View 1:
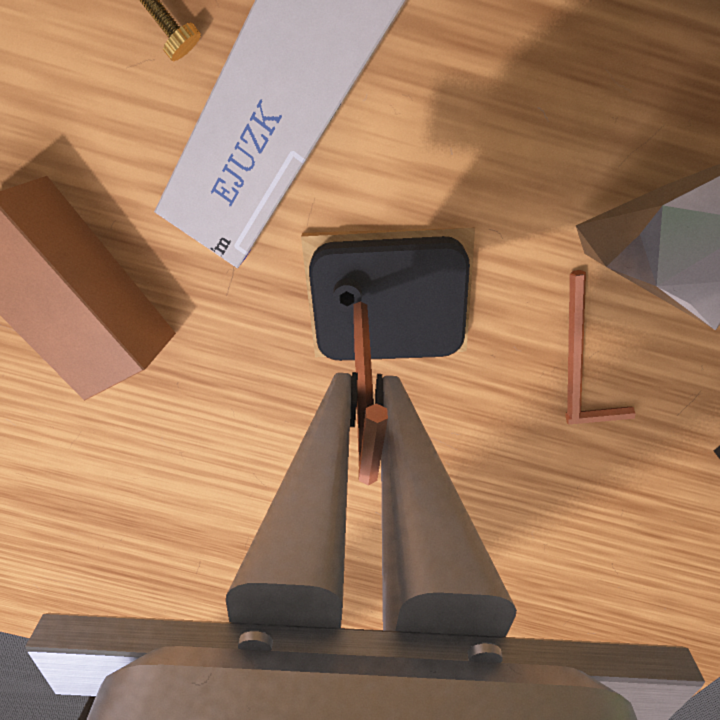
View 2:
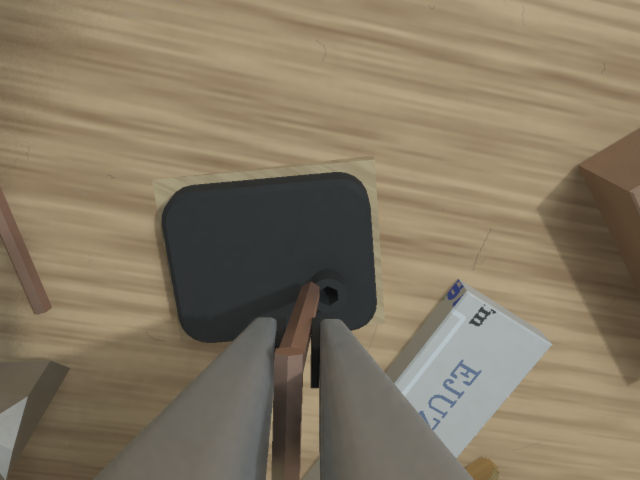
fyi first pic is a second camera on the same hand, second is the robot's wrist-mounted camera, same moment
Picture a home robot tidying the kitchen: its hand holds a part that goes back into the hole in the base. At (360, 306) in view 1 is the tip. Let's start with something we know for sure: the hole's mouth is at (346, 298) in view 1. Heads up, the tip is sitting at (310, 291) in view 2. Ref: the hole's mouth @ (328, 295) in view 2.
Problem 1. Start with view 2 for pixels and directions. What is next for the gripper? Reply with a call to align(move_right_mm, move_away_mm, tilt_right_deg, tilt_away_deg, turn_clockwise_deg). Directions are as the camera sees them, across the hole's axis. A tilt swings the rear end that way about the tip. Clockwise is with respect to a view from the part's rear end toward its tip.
align(4.8, 2.3, 3, 14, -7)
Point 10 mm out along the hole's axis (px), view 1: (345, 311)
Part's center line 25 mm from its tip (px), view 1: (362, 356)
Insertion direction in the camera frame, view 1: [0.03, -0.53, 0.85]
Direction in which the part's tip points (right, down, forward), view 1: [-0.02, -0.71, 0.70]
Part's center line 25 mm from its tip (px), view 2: (304, 312)
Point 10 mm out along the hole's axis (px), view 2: (329, 312)
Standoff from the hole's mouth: 1.6 mm
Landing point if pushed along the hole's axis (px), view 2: (310, 288)
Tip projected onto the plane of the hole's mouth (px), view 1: (360, 304)
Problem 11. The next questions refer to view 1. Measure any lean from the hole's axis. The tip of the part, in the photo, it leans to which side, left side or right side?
left
